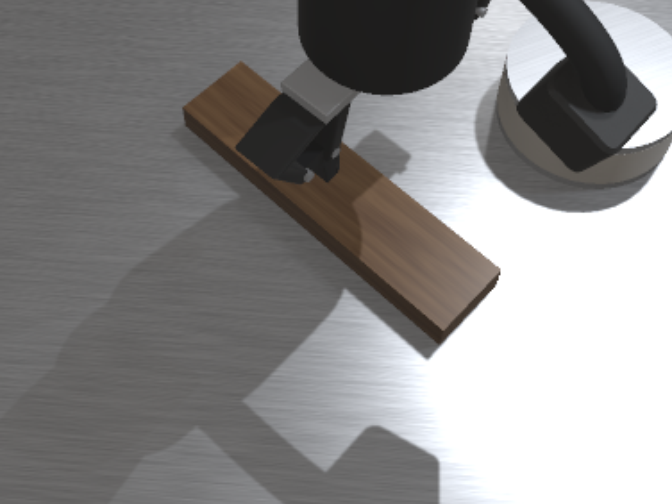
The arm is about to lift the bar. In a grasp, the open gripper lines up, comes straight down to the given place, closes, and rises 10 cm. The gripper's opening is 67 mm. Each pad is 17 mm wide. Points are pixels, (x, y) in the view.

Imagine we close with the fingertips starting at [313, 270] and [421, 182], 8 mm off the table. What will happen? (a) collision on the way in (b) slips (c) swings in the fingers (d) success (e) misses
d
